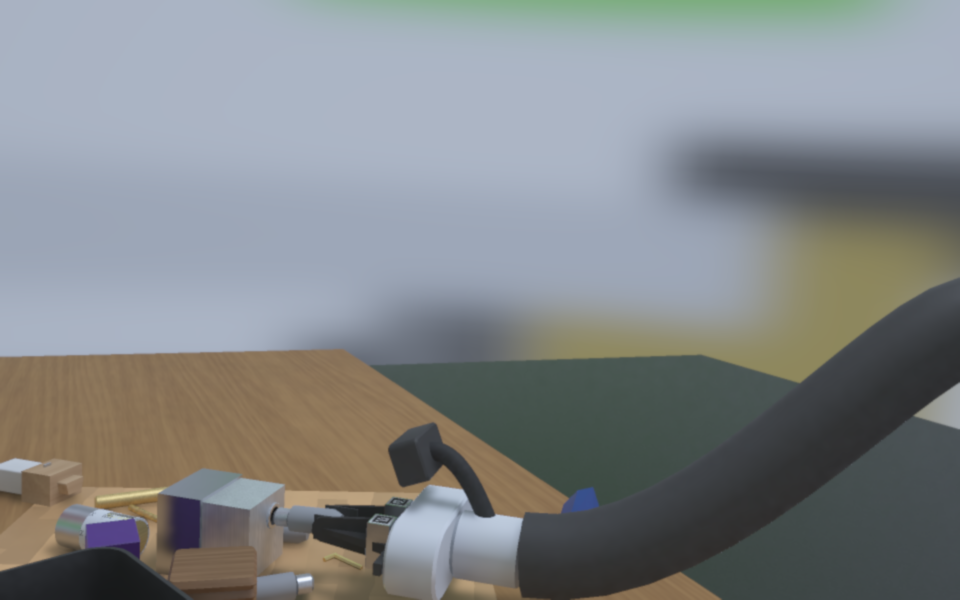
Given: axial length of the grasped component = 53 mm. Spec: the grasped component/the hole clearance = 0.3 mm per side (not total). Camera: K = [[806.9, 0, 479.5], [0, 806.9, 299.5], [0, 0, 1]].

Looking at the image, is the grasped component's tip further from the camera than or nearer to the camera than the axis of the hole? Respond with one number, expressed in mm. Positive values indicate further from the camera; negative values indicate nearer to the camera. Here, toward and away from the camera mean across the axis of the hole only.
-4

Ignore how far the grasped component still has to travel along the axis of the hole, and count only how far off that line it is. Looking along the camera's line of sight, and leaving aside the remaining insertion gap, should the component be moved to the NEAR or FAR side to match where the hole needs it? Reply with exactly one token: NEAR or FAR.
FAR
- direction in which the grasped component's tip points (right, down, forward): [-0.97, -0.04, 0.24]
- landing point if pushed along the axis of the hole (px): [271, 515]
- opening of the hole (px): [274, 515]
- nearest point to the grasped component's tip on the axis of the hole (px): [278, 516]
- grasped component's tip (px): [276, 516]

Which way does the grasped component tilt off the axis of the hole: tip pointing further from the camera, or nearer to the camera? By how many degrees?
further, 2 degrees
